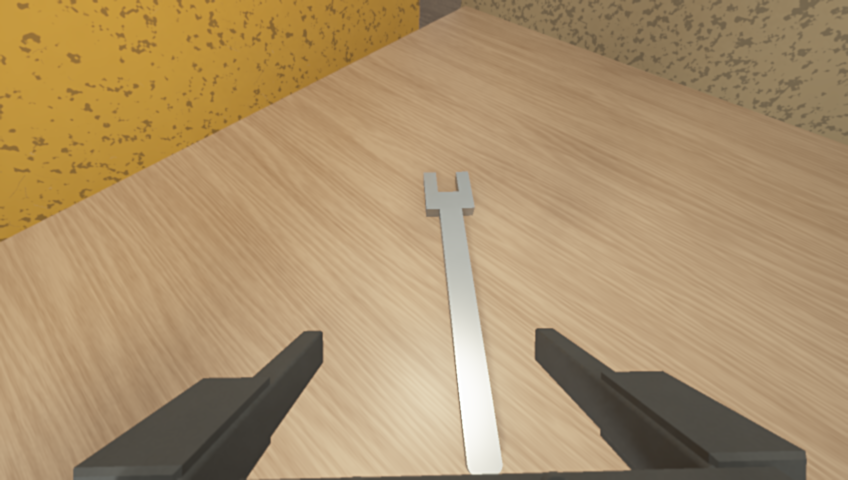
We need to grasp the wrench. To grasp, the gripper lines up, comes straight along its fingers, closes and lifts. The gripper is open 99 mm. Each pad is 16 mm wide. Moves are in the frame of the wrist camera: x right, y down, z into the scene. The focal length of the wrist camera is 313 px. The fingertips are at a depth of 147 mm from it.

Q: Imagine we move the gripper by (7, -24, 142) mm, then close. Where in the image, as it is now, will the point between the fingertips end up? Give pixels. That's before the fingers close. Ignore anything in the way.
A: (434, 267)

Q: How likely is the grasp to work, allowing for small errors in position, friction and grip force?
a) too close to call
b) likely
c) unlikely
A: b

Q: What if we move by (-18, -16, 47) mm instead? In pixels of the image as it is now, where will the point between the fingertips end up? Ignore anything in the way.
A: (399, 295)

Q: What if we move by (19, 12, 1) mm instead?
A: (469, 370)

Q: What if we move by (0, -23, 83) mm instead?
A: (427, 277)

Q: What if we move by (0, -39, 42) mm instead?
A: (428, 257)
